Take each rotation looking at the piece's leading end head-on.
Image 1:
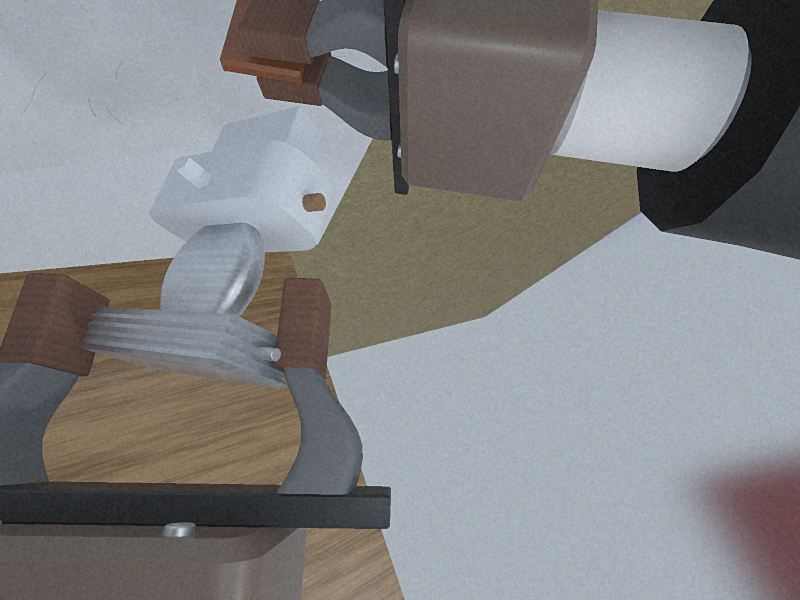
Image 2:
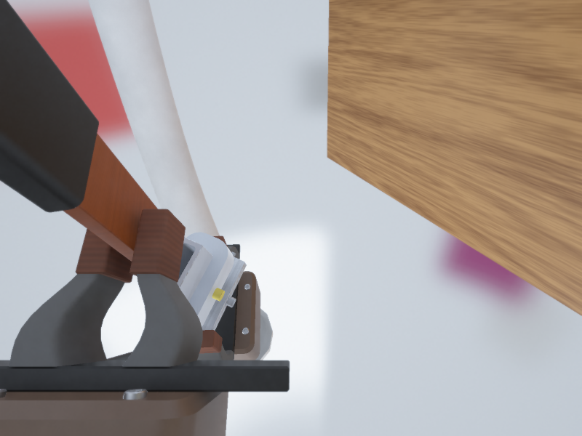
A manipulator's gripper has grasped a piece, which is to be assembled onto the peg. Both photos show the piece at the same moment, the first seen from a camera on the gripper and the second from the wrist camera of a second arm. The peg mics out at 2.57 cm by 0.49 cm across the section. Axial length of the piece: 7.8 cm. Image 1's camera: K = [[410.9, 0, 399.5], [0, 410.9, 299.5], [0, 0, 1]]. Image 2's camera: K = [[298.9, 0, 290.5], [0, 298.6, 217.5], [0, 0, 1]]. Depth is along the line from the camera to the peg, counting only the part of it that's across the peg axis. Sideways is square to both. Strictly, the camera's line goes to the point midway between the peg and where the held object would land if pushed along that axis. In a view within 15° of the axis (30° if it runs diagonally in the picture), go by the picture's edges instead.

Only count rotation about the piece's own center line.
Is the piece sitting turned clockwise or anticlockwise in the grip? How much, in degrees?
25° clockwise

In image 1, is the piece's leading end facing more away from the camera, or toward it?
away

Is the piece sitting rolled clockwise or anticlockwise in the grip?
clockwise
